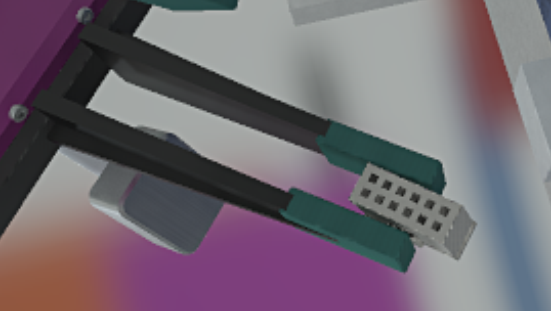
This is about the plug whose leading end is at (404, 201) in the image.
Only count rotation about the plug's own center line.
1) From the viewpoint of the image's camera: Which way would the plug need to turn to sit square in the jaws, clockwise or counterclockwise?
counterclockwise
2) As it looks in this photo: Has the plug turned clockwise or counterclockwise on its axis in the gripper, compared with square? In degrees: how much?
clockwise, 5°
